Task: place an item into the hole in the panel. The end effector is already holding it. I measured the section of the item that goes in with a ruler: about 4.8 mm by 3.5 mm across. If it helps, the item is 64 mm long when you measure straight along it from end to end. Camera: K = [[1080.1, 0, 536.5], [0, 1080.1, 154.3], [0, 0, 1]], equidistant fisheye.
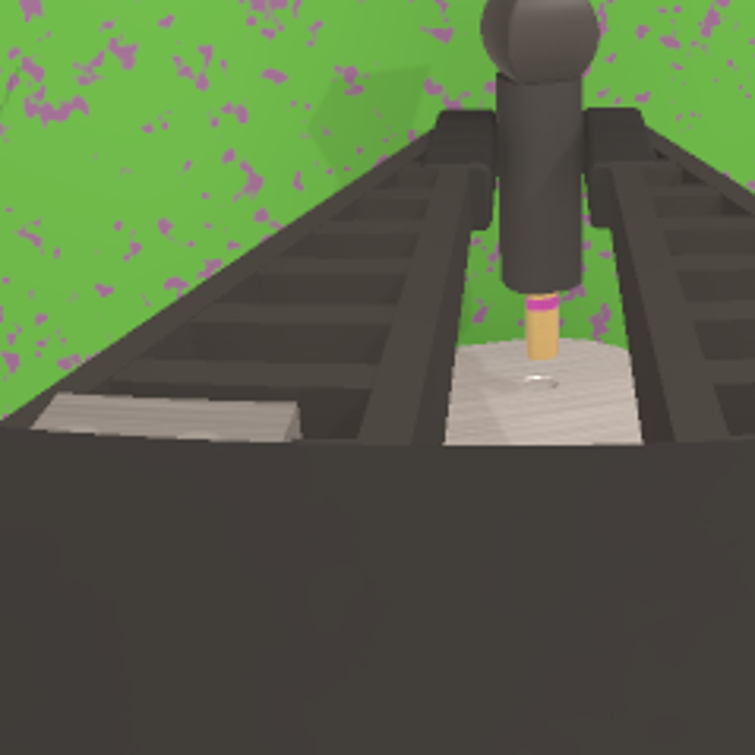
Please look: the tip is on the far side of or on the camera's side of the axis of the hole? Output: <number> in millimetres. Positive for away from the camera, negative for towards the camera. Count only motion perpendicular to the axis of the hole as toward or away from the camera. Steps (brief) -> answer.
Tip at (542, 354), hole at (540, 383)
Gap along the axis ≈ 7.5 mm
Pushed straight in, it lands at (540, 399)
Its miss has a component of 15.9 px towards the camera
Scale that way ≈ 3.23 px/mm
Offset = 15.9 / 3.23 = 4.9 mm
Final answer: -4.9
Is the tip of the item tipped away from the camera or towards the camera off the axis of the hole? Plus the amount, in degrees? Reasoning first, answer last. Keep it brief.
If it were straight, the item would be seen about 63° from end-on
It's seen about 62° from end-on
Its tail end leans 63 - 62 = 1° towards the camera, so its tip points away from the camera
Final answer: 1° away
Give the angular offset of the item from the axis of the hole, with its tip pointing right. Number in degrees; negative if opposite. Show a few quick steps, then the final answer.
Tip at (542, 354)
50 mm back along its center line: (538, 12)
If it were straight, that would be at (557, 11)
The difference has a component of 18.2 px left
At about 7.65 px/mm, that's 18.2 / 7.65 = 2.4 mm
Its tail end leans asin(2.4 / 50) = 3° that way, so its tip points right
Final answer: +3
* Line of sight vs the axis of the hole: 61°
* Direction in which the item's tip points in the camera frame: [0.01, 0.95, 0.30]
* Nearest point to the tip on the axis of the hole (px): (542, 339)
